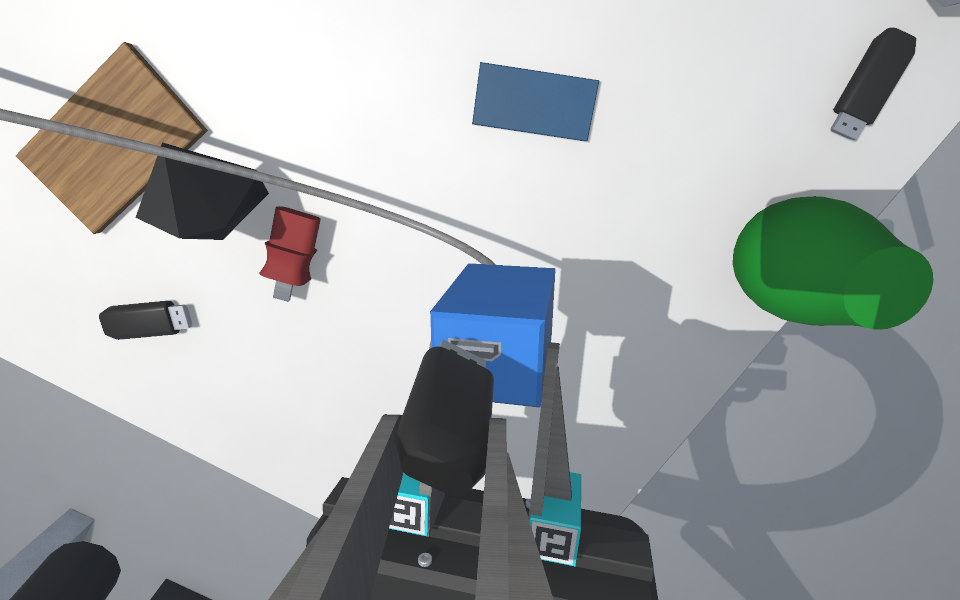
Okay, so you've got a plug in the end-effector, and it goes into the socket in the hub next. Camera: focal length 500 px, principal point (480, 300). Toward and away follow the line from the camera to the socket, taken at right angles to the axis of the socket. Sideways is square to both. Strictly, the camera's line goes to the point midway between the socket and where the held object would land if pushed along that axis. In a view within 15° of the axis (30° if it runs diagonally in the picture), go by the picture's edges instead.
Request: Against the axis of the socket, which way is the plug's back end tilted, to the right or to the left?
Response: right
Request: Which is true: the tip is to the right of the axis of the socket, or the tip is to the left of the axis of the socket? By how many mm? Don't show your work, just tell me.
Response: 2.7 mm left
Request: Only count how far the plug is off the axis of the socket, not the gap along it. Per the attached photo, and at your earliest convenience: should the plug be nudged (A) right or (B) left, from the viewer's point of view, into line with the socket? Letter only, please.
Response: A
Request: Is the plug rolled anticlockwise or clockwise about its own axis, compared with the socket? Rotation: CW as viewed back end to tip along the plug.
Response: clockwise
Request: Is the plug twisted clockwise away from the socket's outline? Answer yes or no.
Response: Yes
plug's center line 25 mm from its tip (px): (451, 403)
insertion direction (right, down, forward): [0.20, -0.34, 0.92]
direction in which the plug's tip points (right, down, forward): [0.06, -0.36, 0.93]
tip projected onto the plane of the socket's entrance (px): (465, 348)
